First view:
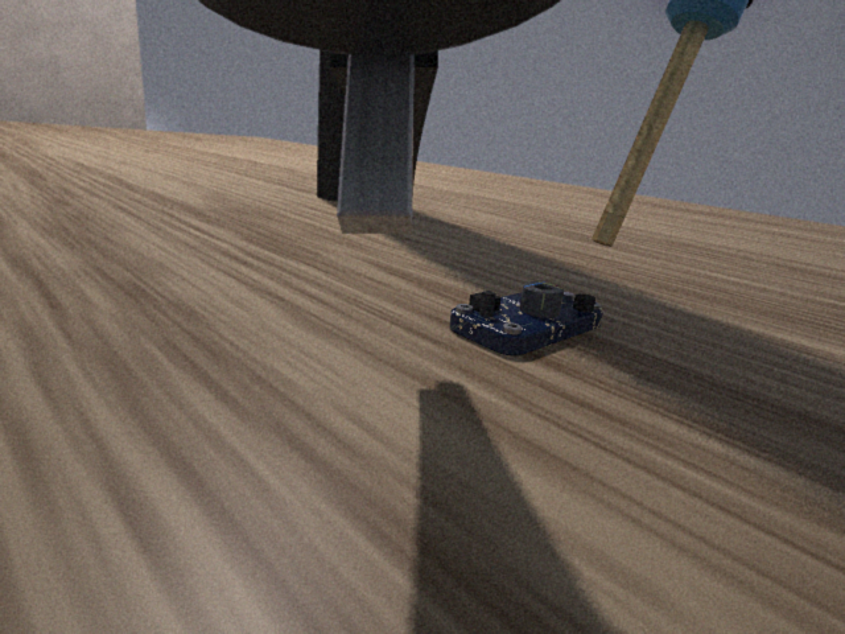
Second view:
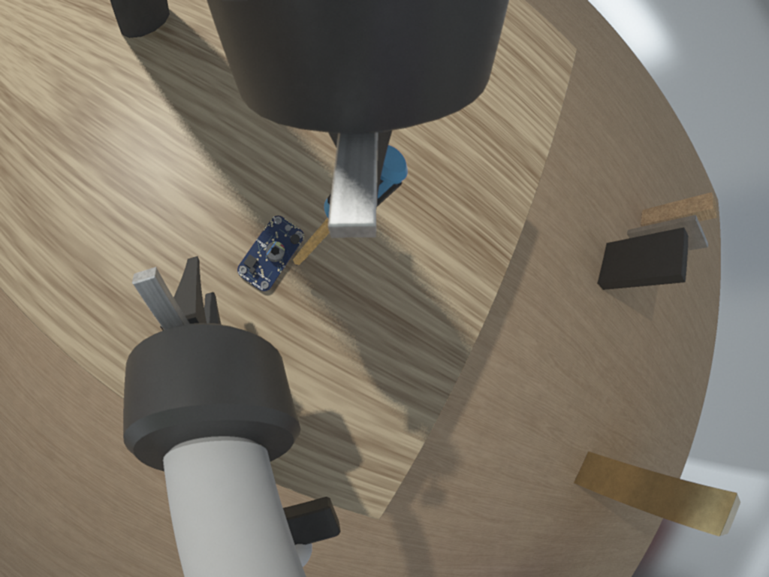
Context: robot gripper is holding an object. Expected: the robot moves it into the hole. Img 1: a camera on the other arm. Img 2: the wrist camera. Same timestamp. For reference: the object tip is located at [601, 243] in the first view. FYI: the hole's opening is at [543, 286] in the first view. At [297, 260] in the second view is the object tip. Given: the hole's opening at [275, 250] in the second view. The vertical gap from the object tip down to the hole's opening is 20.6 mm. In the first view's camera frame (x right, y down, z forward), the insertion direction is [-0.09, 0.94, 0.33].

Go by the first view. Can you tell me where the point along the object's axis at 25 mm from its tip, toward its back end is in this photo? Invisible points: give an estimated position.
[633, 171]
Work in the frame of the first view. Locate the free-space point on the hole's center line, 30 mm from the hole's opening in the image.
[557, 205]
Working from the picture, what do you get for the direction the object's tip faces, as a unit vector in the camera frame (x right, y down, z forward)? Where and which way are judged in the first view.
[-0.37, 0.92, 0.14]
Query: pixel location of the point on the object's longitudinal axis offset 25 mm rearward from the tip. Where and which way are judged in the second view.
[309, 247]
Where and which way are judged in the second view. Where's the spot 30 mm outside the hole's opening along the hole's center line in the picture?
[276, 243]
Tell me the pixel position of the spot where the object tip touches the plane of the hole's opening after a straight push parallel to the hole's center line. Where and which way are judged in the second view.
[294, 264]
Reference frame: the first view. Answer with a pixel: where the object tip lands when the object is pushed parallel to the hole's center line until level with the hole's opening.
[589, 302]
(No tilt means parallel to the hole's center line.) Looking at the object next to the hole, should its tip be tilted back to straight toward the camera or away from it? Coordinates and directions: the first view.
Its tip should be tilted back away from the camera.
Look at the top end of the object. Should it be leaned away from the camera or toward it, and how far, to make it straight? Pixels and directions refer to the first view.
Toward the camera, 15 degrees
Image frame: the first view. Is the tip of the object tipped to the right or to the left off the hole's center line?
Left
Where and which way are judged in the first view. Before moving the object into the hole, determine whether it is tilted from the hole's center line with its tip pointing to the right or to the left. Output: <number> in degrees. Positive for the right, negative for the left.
-13
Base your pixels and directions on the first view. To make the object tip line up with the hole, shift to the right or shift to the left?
Left
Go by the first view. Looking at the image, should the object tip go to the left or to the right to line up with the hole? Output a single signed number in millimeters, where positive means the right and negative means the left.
-16.5
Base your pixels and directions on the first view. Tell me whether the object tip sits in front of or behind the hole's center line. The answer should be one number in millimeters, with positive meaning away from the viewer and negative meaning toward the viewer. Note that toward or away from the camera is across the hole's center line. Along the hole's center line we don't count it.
-10.1
